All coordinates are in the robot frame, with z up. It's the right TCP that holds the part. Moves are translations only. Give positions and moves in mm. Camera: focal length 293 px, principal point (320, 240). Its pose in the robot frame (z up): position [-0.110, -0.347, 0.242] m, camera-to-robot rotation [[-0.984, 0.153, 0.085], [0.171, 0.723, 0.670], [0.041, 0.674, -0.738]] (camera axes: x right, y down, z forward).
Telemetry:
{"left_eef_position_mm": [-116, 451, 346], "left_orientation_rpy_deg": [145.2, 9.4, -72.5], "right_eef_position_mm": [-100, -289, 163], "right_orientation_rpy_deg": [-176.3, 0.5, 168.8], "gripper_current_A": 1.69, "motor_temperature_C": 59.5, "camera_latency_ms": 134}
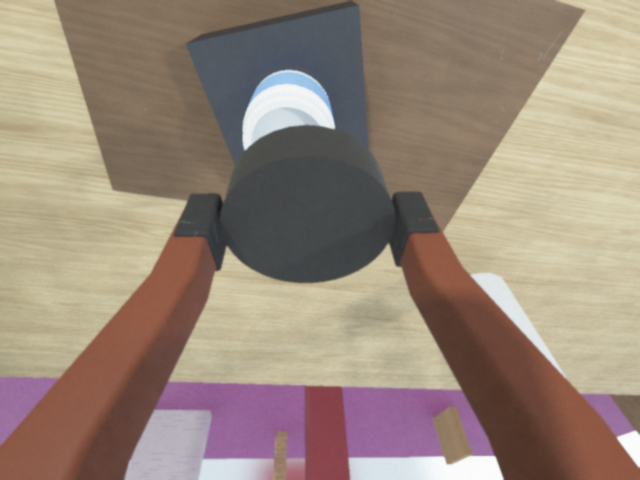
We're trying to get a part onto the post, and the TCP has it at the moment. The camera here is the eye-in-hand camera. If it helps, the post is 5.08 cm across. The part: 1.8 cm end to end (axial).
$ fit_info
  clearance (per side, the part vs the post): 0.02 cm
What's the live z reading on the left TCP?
346 mm
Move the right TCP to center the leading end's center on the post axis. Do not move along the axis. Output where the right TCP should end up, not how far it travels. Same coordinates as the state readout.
[-88, -279, 163]
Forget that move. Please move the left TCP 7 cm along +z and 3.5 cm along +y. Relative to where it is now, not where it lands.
[0, 35, 70]
